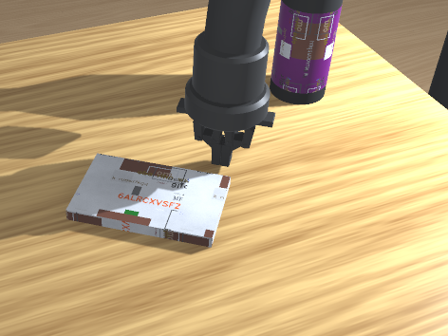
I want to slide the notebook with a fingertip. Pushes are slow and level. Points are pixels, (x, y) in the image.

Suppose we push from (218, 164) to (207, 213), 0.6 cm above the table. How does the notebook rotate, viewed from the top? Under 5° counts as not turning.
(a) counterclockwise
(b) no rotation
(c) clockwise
c
